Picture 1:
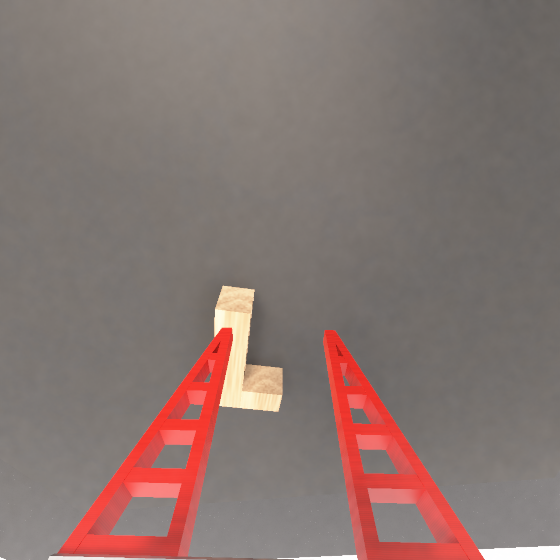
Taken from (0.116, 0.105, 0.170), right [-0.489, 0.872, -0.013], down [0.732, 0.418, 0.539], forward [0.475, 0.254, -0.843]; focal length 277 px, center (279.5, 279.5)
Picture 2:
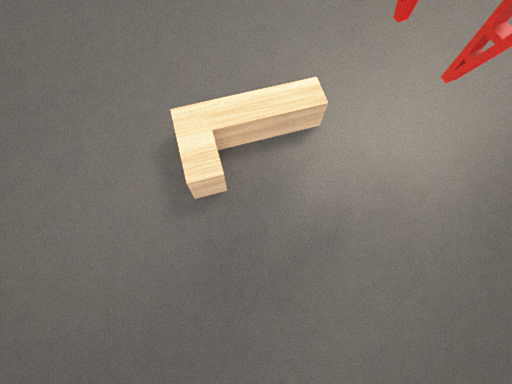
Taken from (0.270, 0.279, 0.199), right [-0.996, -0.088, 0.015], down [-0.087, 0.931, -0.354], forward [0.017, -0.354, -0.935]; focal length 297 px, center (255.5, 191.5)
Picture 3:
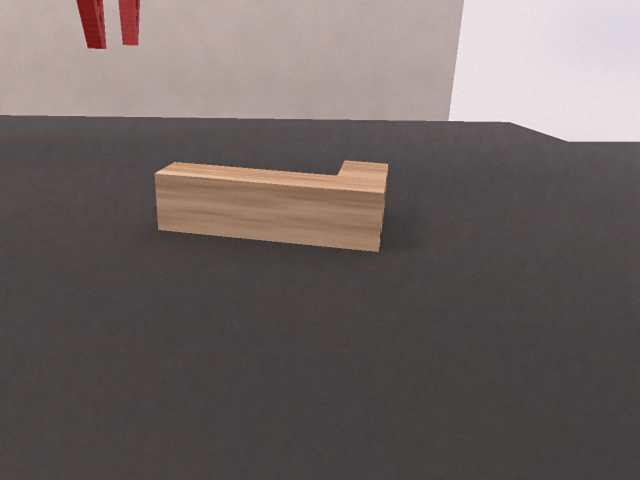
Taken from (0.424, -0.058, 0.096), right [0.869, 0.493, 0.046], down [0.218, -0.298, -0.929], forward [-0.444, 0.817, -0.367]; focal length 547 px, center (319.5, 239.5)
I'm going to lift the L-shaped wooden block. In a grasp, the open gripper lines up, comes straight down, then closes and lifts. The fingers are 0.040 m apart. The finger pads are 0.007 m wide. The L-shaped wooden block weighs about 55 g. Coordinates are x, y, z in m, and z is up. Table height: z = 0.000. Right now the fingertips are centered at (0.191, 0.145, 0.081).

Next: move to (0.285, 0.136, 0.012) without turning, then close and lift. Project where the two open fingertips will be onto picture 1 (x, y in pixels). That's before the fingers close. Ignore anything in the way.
(187, 344) and (237, 345)

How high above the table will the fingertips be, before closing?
0.012 m

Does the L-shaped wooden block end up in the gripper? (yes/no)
no

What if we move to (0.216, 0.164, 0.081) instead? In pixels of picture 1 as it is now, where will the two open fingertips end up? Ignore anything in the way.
(247, 379) and (327, 381)

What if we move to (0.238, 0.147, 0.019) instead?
(222, 315) and (279, 317)
